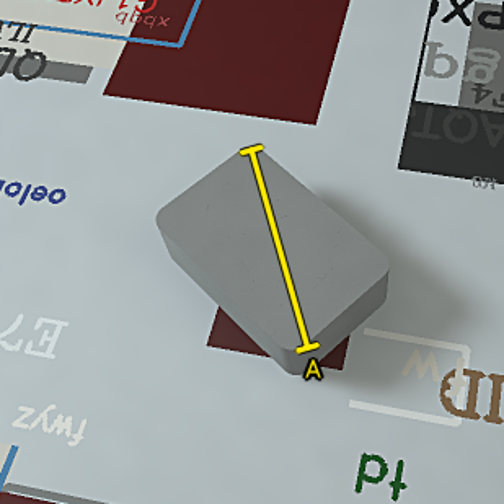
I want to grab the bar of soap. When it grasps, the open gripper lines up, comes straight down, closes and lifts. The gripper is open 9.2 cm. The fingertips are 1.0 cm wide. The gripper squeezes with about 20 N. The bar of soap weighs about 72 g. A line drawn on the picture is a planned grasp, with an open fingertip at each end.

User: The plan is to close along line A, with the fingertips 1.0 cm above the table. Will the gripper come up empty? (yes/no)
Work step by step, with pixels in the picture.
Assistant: Open fingertips: (251, 150) and (307, 347)
Way in: a finger hits the bar of soap at (319, 329).
Answer: yes
